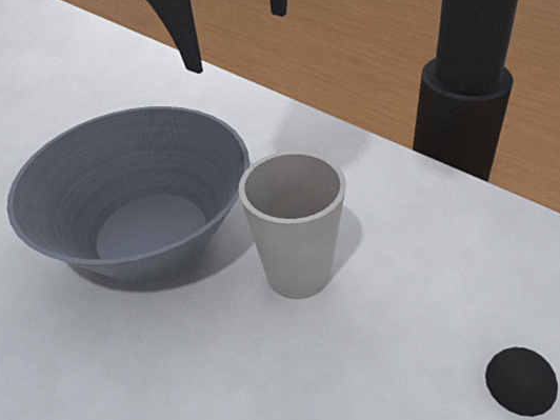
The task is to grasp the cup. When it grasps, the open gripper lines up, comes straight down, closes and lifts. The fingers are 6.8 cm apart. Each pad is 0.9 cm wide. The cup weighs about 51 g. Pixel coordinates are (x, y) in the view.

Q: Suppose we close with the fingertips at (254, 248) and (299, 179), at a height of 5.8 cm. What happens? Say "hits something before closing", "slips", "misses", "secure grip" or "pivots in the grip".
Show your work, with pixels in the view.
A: Way in: clear.
The fingers overlap it by 2.8 cm from their tips.
Width at the pads: 6.2 cm
Once gripped, the pads press on it about 20° from head-on.
Weight: about 51 g
Center of mass: (295, 233), 1.2 cm horizontally from the middle of where it's gripped
The pads can hold that.
Answer: secure grip
